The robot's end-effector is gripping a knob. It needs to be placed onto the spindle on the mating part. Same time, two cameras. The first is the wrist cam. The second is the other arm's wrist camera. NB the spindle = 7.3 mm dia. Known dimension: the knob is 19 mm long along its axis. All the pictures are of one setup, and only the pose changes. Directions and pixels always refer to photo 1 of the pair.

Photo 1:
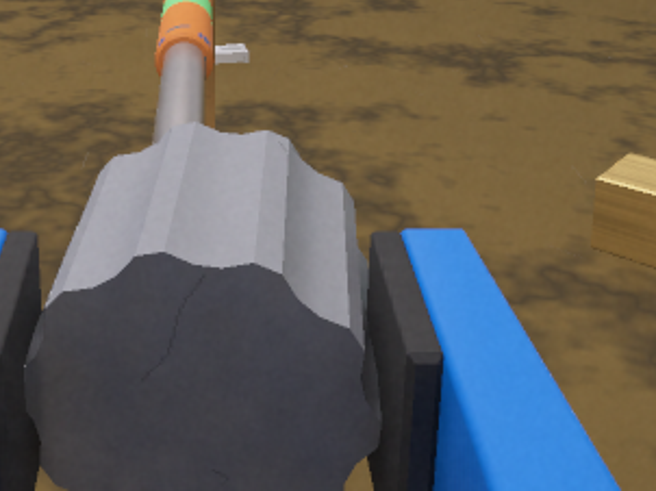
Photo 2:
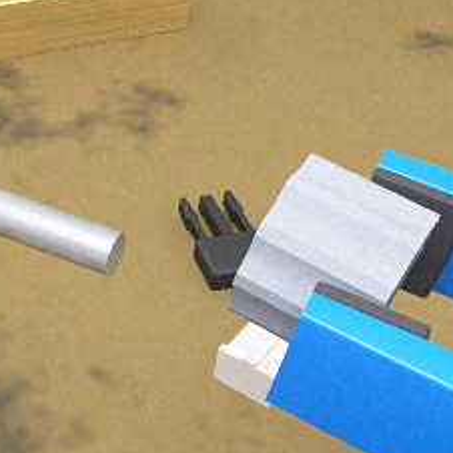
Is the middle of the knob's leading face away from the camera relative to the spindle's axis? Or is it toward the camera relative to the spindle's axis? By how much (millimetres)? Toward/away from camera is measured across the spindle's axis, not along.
10.0 mm toward

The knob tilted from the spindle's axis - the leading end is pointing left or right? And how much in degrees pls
6° right

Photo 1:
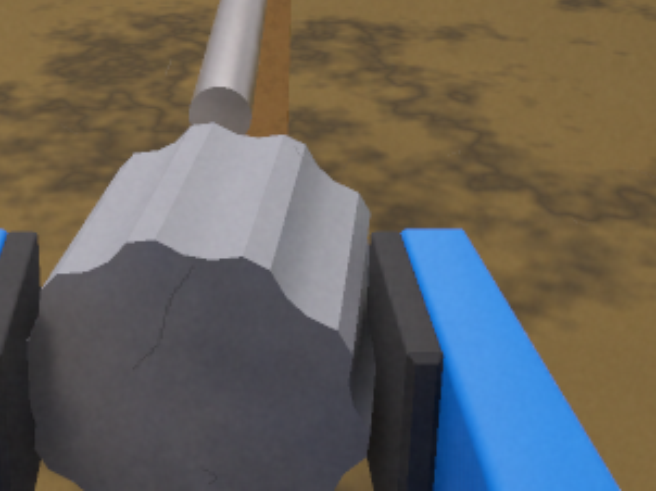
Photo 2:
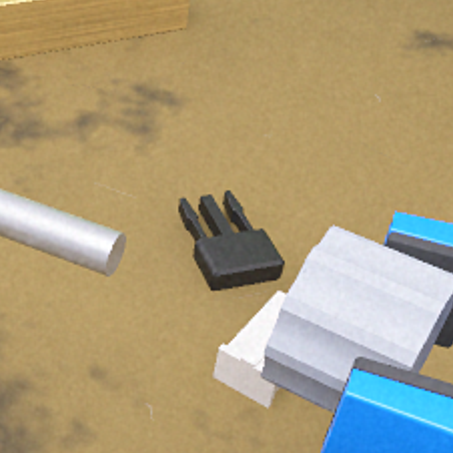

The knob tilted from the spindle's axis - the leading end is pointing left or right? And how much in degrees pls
7° right

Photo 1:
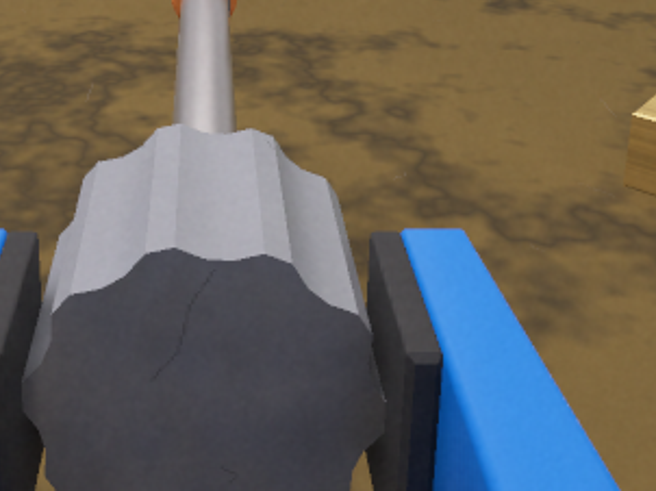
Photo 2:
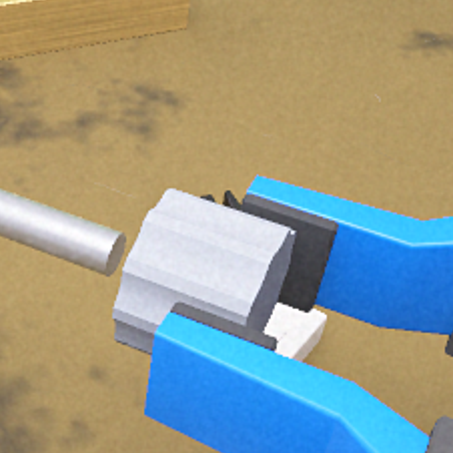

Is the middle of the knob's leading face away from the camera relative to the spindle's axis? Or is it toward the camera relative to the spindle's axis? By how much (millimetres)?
0.0 mm

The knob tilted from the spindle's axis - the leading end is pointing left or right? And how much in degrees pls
0°

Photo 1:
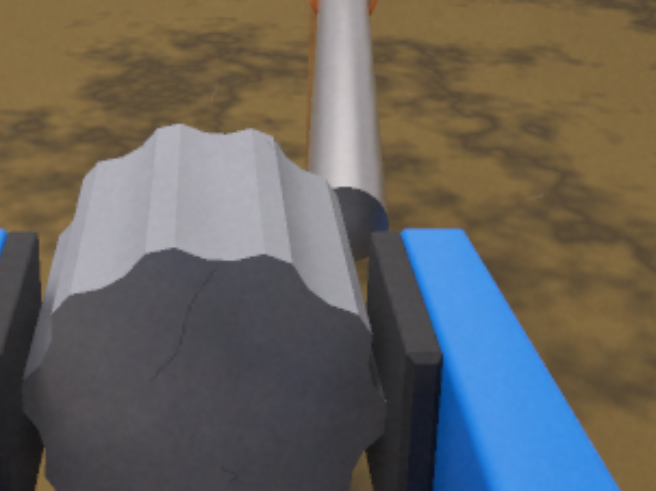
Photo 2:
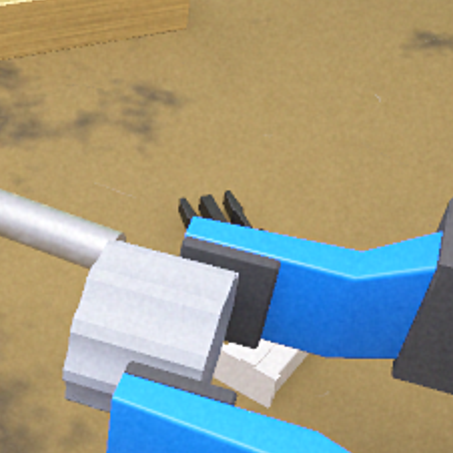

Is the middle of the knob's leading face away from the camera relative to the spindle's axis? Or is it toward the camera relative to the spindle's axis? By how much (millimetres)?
3.7 mm away

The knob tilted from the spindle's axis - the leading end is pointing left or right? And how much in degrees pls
7° left

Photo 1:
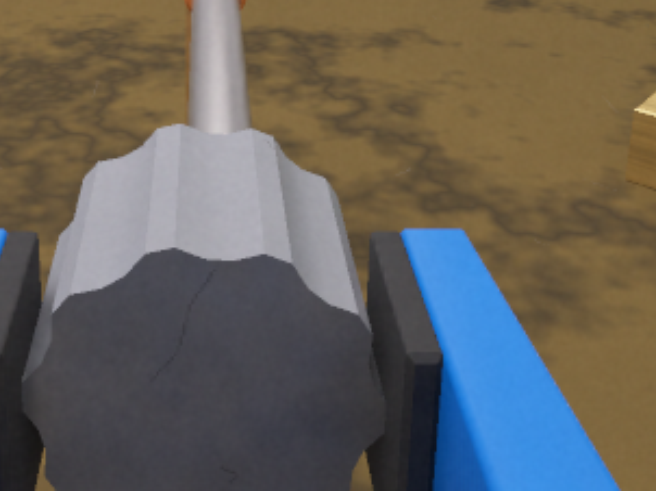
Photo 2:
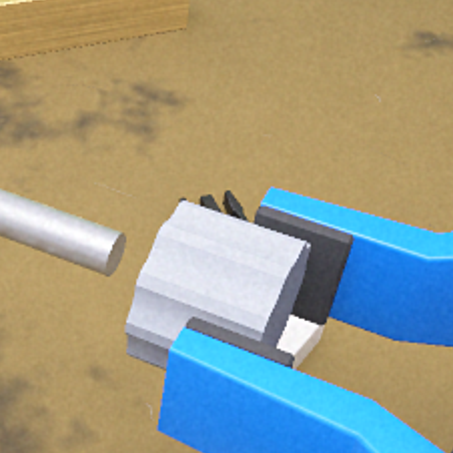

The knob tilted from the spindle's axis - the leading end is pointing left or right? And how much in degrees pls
0°

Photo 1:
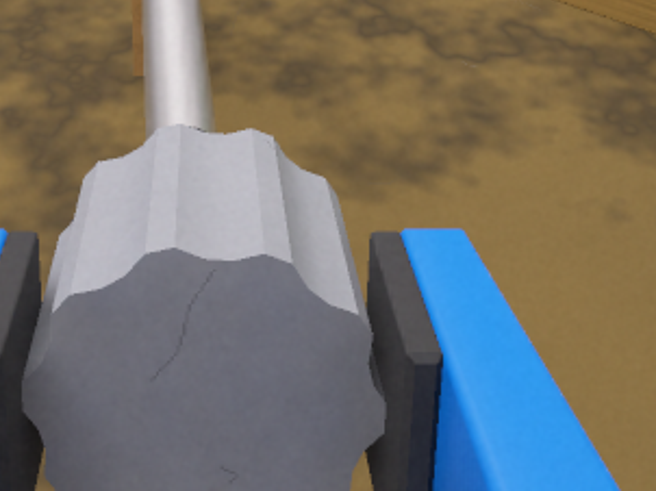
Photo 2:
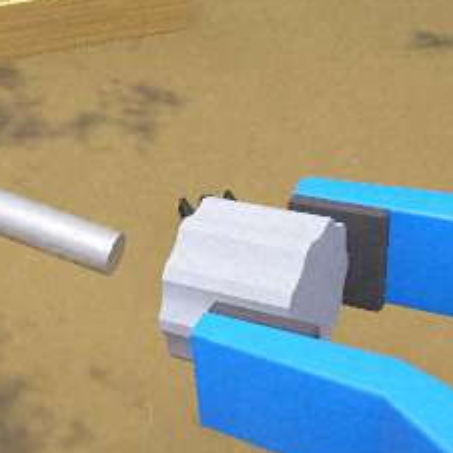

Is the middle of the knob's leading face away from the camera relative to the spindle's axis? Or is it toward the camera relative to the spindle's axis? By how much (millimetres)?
0.1 mm away

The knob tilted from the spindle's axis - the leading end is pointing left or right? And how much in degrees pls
3° right
